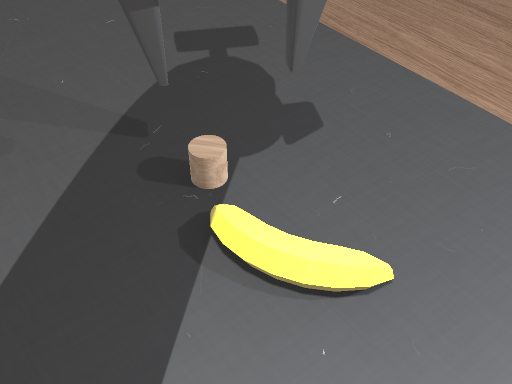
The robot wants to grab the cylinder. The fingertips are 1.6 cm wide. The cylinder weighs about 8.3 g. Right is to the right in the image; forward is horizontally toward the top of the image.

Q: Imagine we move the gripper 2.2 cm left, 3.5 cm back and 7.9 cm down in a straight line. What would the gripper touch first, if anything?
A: The table
